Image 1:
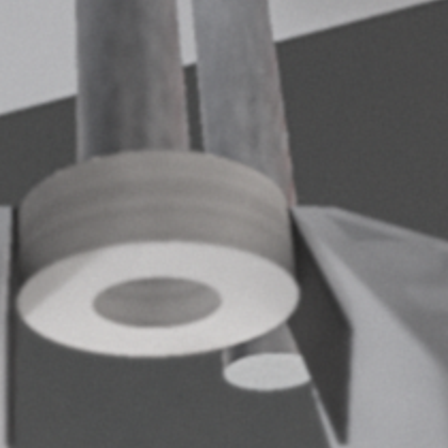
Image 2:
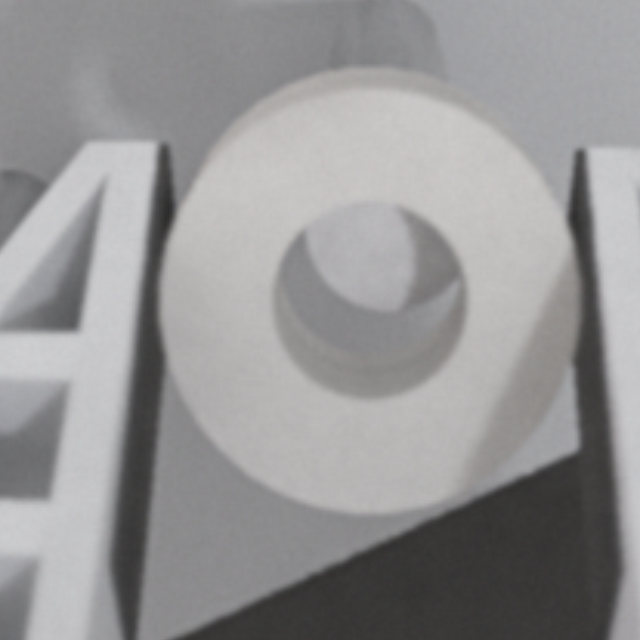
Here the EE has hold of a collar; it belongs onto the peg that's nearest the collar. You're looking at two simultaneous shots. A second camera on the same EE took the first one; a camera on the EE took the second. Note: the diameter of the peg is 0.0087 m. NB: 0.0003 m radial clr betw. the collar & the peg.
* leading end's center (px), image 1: (152,214)
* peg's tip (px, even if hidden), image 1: (137,220)
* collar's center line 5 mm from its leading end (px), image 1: (155,277)
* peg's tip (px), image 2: (390,225)
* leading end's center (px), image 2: (370,262)
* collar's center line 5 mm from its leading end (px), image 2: (370,288)
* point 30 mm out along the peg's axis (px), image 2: (395,449)
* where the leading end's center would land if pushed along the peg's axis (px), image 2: (370,260)
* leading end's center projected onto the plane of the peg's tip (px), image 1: (151,209)

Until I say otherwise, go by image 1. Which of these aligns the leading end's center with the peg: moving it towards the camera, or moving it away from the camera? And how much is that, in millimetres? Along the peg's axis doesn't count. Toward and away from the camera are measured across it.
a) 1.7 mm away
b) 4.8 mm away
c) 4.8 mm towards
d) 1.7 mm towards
a

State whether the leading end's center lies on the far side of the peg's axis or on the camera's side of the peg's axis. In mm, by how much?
1.7 mm to the camera's side

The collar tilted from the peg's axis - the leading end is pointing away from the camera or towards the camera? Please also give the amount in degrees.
1° towards

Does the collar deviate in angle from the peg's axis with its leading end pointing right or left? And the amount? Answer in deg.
0°

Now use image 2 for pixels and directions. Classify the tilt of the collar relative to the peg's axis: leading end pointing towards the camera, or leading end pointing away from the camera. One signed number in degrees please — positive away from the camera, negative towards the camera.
1
